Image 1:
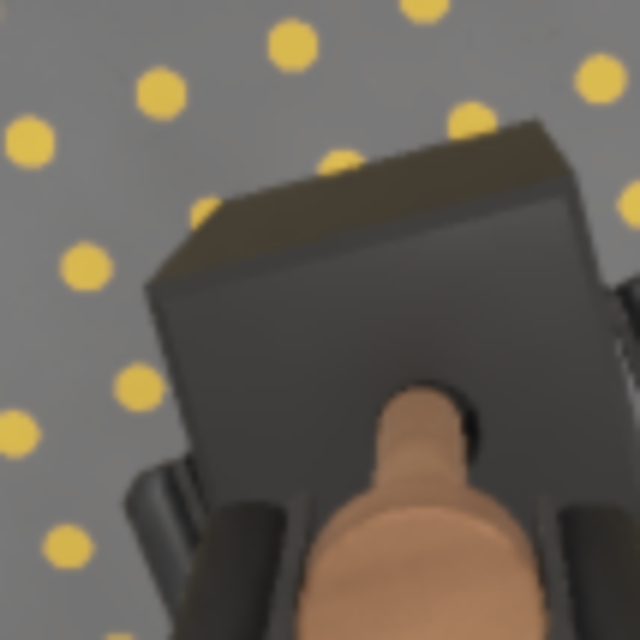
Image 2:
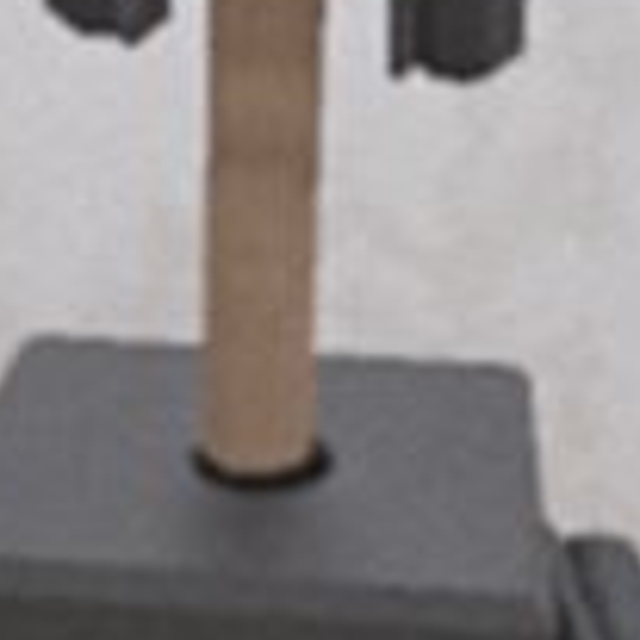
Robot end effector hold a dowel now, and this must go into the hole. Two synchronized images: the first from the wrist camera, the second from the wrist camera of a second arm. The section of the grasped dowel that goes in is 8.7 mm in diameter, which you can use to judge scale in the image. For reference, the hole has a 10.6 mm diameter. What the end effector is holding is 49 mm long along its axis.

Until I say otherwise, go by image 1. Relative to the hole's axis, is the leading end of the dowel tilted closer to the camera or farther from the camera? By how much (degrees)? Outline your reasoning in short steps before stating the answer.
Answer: If it were straight, the dowel would be seen about 17° from end-on
It's seen about 18° from end-on
Its rear end leans 18 - 17 = 1° farther from the camera, so its leading end points closer to the camera
Answer: 1 degree closer
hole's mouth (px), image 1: (428, 435)
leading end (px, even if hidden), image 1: (420, 427)
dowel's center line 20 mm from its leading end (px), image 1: (420, 494)
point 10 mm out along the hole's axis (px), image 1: (428, 464)
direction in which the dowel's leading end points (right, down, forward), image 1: [-0.06, -0.14, 0.99]
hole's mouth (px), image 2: (262, 457)
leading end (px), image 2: (255, 448)
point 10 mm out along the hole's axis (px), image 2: (264, 340)
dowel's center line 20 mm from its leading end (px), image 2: (261, 209)
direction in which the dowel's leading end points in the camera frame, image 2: [-0.04, 0.94, 0.35]
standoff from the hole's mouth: 0.2 mm
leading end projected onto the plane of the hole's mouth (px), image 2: (255, 450)
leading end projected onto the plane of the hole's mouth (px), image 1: (420, 426)
